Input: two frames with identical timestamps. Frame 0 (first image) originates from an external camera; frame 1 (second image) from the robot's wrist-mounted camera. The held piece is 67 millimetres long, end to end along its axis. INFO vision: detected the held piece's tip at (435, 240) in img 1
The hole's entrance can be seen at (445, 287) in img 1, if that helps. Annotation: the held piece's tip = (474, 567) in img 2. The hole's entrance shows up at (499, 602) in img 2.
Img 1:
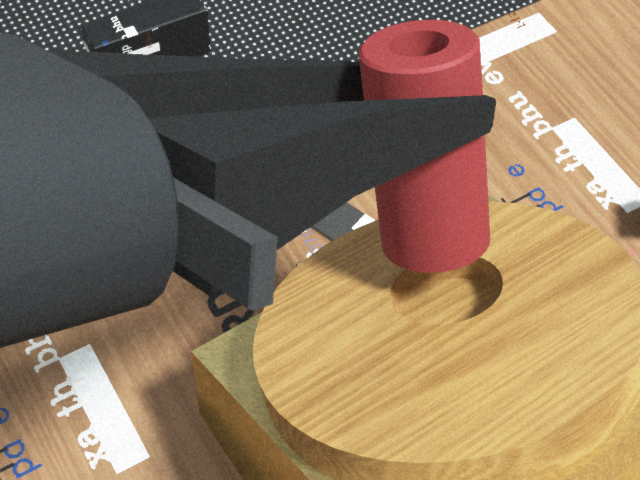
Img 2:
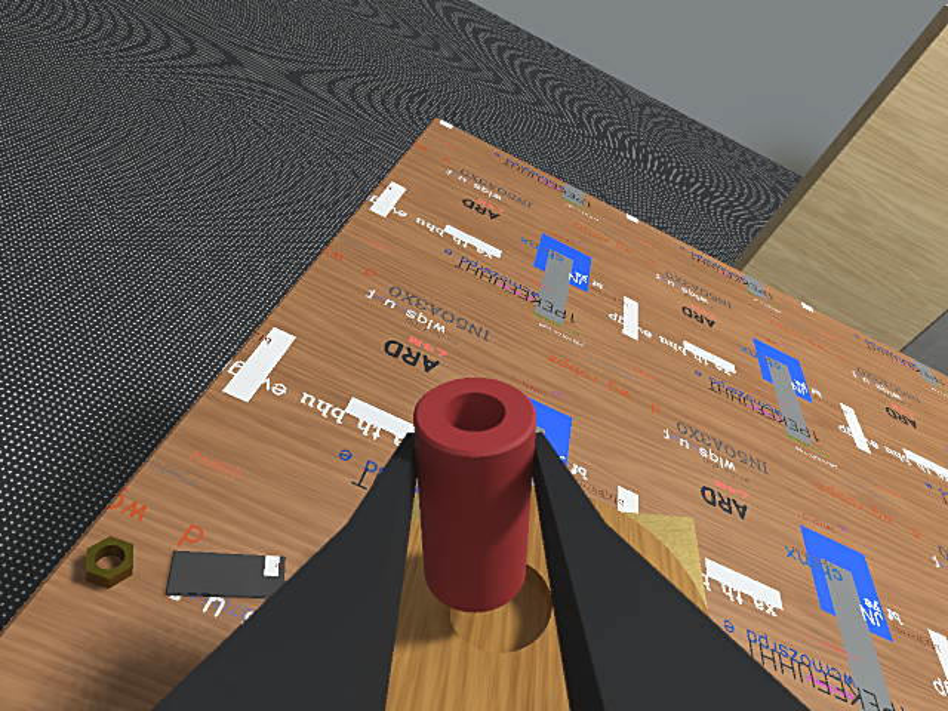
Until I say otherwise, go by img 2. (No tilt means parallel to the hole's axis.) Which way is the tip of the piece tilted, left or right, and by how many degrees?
Left, 3 degrees
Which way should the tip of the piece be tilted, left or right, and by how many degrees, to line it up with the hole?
Right, 3 degrees
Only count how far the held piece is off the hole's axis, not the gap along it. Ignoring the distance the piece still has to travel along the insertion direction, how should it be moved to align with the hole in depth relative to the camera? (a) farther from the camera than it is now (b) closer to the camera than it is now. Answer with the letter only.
b
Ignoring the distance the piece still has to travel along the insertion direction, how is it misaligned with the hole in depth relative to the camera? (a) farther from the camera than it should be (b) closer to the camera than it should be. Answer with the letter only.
a
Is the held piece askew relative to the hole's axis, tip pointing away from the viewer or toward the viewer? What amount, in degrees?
4° toward
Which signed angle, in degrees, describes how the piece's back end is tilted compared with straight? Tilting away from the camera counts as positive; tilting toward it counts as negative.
+4°
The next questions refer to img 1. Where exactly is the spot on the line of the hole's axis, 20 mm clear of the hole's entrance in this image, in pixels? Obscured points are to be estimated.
(436, 236)
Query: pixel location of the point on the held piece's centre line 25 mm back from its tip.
(429, 172)
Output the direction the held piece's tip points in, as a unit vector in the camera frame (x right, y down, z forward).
[0.13, 0.82, 0.56]
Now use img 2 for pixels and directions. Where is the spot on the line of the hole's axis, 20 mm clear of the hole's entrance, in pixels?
(498, 567)
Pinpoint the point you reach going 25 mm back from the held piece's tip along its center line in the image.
(474, 516)
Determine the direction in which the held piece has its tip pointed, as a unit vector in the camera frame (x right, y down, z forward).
[0.00, 0.82, 0.57]
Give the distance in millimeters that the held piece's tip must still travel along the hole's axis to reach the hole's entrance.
11.5 mm
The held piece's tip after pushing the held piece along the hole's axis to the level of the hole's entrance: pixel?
(476, 586)
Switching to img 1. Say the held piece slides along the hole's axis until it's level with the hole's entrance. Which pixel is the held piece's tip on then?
(441, 269)
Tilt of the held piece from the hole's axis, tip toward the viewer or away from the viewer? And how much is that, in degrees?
0°
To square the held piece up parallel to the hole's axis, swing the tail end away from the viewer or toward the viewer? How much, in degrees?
0°
